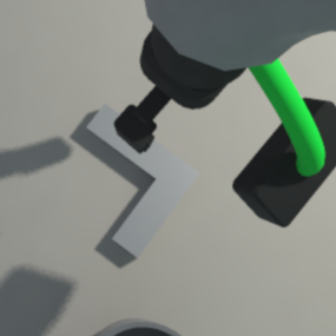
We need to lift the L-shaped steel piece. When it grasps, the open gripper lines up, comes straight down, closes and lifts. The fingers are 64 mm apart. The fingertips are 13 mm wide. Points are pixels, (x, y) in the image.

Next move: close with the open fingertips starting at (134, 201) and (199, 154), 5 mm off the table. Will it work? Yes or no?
No
